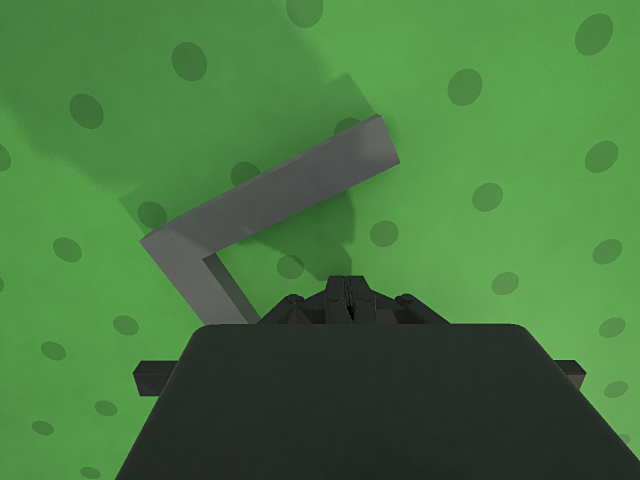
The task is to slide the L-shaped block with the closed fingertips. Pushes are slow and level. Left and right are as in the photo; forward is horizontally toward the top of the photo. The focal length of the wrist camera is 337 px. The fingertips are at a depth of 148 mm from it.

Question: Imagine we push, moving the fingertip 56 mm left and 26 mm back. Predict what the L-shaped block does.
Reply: It slides, and turns clockwise by about 25° (seen from above).

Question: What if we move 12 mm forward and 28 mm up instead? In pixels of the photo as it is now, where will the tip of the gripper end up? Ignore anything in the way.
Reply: (352, 298)
